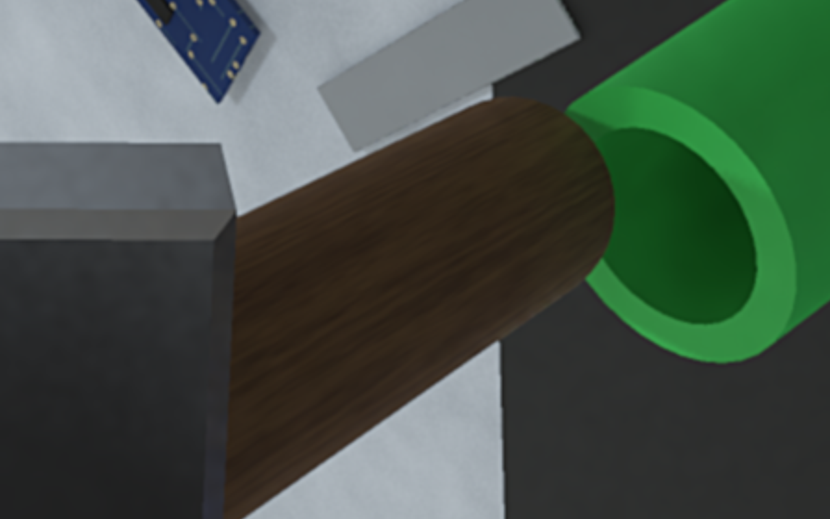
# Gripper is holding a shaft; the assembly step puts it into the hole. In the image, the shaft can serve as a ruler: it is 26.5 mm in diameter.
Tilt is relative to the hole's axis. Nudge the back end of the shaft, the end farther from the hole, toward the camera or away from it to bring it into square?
Away from it
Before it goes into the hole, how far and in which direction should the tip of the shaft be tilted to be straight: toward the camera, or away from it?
27° toward the camera
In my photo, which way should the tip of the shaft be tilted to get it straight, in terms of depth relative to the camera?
Toward the camera
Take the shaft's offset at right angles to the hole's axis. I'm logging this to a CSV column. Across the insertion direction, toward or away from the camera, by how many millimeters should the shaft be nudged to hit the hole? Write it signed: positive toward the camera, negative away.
13
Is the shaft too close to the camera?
No.
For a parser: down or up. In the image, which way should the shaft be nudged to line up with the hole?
down
